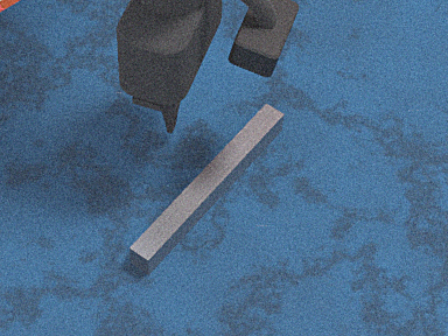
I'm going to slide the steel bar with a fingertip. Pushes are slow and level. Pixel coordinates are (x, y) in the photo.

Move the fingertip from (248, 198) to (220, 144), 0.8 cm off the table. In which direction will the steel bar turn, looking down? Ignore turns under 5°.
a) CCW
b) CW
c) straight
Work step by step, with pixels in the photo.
In the photo, it goes mostly up.
The center of mass is at (209, 186).
The push's line passes right of the center of mass.
Pushing up, right of the center of mass, turns it counterclockwise.
Answer: a
